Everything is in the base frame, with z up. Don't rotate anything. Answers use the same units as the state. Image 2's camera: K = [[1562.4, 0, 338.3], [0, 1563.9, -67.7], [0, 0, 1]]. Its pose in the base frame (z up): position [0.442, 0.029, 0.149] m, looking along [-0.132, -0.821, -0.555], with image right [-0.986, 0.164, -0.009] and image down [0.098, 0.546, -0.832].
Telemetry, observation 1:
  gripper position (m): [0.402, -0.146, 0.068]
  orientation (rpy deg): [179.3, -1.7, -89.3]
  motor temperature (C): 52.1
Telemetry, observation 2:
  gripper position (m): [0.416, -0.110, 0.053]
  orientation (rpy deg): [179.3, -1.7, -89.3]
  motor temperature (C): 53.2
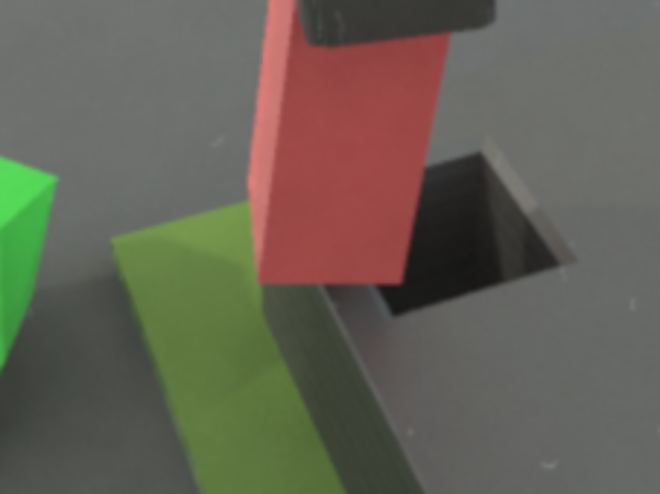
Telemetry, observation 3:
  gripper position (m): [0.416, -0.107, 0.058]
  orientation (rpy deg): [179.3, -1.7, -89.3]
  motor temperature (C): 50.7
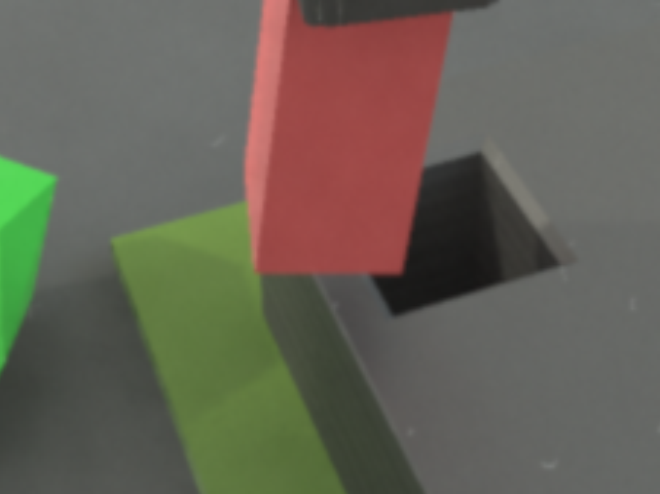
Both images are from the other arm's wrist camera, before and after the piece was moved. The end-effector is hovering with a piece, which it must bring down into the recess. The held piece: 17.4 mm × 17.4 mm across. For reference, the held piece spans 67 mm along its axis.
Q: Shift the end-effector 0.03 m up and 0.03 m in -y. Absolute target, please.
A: [0.416, -0.137, 0.088]
